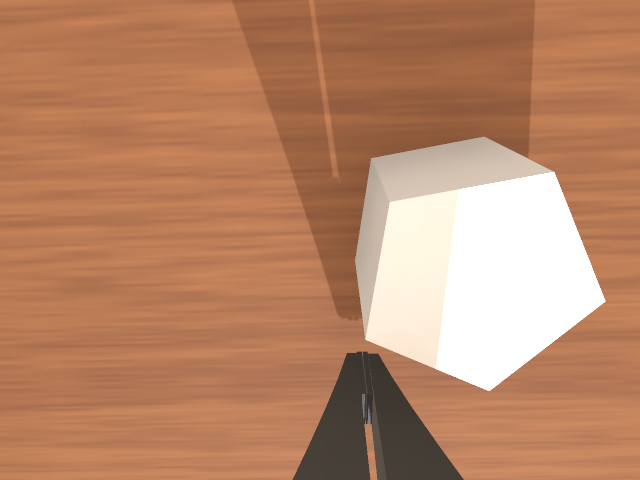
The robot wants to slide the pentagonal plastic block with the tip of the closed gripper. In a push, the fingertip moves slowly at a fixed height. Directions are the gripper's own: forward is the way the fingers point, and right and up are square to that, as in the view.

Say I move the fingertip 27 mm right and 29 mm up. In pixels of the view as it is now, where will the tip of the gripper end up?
[464, 275]

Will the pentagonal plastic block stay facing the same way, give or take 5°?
No.

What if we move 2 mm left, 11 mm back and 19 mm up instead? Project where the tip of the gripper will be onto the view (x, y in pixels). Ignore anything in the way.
[359, 328]

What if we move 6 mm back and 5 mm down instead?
[362, 392]
